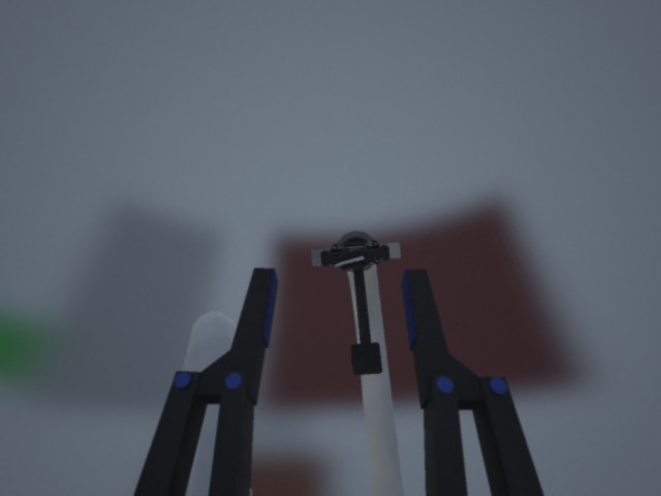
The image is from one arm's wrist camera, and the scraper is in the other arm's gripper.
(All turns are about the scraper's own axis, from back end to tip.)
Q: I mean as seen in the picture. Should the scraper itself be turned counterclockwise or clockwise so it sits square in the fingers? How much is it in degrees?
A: 10 deg clockwise
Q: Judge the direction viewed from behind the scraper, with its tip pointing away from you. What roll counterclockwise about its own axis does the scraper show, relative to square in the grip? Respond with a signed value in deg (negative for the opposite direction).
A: -10
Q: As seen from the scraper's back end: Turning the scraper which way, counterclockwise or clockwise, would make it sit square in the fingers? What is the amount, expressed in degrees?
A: 10 deg counterclockwise
